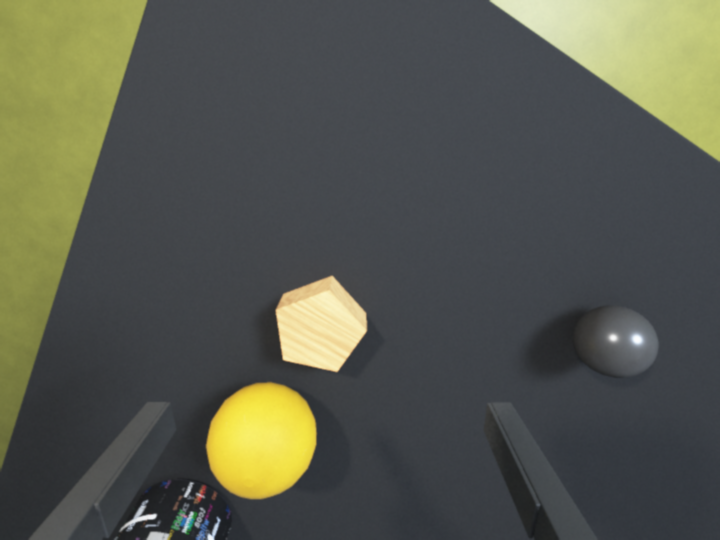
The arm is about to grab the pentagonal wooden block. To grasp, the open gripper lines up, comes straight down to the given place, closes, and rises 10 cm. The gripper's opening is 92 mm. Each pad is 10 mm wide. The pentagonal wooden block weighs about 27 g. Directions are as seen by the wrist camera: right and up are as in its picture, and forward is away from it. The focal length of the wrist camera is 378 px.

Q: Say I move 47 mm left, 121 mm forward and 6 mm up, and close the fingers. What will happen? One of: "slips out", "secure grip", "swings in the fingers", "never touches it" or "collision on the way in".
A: collision on the way in
